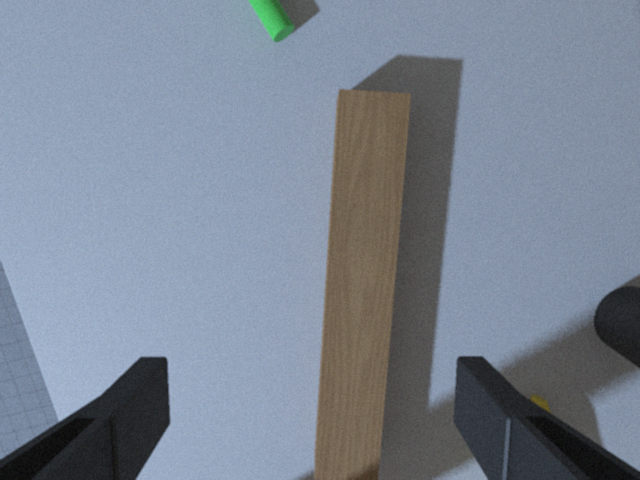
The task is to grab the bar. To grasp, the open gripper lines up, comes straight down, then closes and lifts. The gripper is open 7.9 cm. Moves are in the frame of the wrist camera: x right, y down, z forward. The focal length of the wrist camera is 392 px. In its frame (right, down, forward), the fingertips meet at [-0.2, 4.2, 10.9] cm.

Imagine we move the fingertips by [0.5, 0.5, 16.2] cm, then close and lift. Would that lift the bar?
No.

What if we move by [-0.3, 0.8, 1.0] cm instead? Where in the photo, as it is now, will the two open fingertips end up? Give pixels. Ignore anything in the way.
[172, 404] and [433, 404]

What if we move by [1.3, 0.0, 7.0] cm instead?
[257, 331] and [430, 331]

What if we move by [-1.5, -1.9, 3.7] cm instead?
[166, 301] and [379, 301]

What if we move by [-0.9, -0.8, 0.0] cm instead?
[137, 363] and [422, 363]
